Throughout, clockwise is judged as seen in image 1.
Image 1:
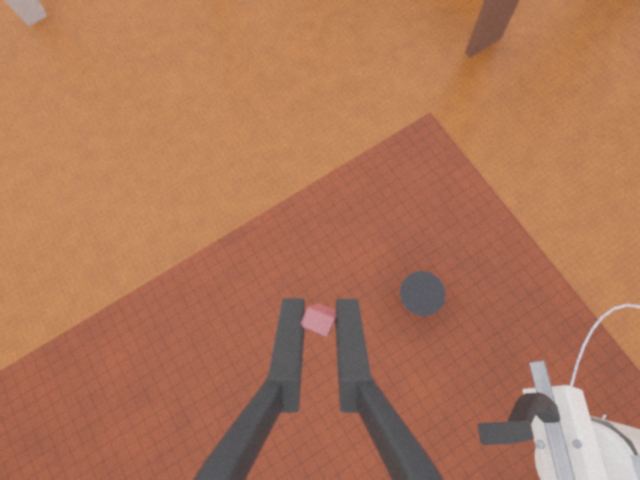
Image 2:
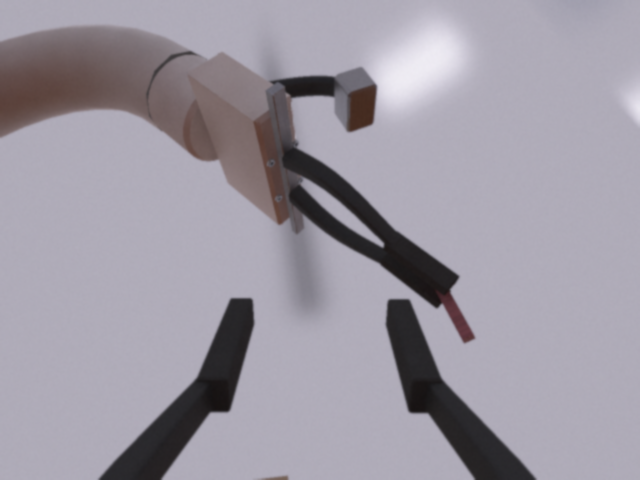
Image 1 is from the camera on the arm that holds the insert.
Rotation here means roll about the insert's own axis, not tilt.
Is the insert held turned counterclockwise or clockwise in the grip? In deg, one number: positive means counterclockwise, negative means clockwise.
-22
